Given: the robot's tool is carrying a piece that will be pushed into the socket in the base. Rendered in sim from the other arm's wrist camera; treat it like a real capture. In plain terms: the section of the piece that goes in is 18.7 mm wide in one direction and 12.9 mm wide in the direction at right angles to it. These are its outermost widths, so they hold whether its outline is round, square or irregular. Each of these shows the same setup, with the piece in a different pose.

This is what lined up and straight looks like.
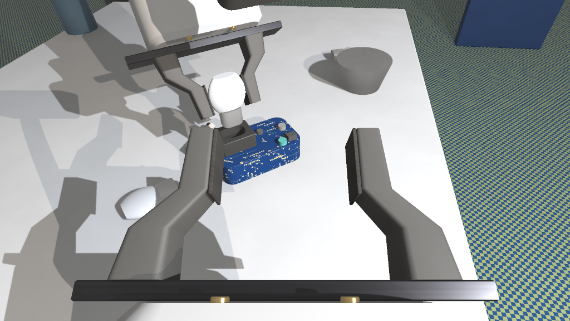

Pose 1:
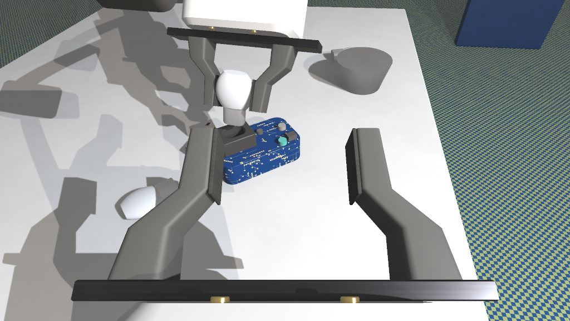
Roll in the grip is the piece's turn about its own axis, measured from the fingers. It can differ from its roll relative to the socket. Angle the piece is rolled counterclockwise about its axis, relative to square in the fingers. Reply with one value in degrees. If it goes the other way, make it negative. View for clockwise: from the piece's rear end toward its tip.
11
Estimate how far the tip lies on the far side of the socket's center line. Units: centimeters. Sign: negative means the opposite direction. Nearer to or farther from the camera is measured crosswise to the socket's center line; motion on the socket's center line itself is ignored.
-0.12
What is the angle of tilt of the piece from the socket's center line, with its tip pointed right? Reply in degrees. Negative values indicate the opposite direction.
-9
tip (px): [234, 121]
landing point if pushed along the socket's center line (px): [236, 132]

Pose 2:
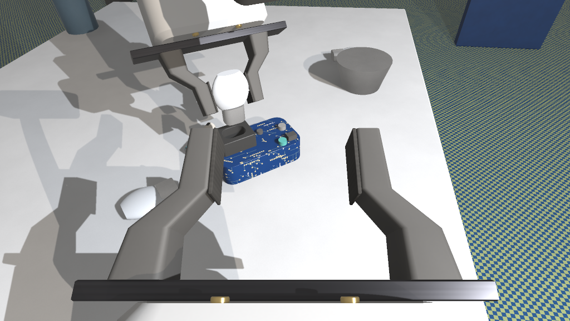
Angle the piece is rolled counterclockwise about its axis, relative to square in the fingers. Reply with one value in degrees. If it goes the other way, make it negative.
0
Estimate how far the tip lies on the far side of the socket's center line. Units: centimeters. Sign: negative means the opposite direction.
0.19
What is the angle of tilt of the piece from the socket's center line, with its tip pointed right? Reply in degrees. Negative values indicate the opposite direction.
-2
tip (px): [234, 120]
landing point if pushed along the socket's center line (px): [236, 130]

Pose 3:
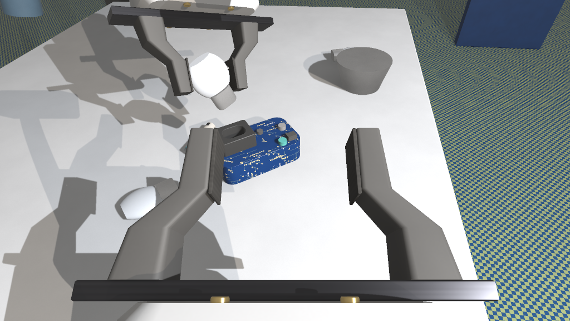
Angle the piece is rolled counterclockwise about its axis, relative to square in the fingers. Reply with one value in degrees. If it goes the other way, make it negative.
-1
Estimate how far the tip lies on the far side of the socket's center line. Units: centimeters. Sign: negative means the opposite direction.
0.55
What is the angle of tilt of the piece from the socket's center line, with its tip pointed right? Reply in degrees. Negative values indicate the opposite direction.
19
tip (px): [226, 102]
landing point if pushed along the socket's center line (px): [231, 128]

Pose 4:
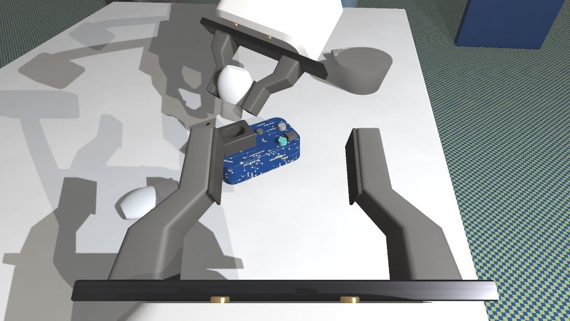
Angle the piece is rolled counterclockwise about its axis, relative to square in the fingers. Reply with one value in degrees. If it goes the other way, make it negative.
18
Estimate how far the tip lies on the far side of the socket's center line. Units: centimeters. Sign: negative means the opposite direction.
0.99
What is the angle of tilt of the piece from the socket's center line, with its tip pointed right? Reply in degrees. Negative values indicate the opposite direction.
-15
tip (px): [230, 117]
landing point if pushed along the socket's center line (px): [232, 125]
